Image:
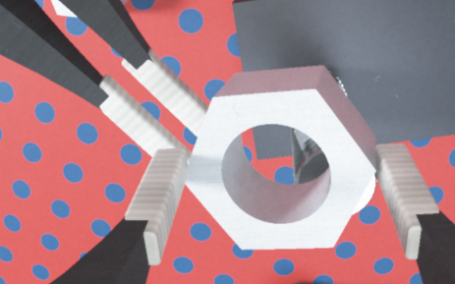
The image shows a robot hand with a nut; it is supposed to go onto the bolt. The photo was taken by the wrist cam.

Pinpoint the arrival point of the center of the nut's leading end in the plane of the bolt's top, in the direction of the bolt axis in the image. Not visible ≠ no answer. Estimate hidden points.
(288, 132)

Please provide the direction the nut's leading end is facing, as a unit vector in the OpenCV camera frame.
[0.14, -0.37, 0.92]

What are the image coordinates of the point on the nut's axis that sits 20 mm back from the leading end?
(275, 175)

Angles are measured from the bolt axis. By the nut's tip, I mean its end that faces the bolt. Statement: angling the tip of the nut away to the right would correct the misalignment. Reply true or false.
false

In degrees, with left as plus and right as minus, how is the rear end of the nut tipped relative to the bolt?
+10°

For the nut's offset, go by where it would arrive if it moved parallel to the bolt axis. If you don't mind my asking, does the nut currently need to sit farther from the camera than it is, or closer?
farther

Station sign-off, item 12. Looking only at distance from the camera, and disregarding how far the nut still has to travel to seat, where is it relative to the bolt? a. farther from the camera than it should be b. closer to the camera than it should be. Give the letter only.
b

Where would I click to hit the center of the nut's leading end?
(289, 141)

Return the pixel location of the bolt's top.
(336, 184)

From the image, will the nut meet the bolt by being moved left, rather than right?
No

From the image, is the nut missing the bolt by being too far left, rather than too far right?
Yes

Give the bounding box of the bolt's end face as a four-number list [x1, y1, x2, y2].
[298, 149, 374, 218]

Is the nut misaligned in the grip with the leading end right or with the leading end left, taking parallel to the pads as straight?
right
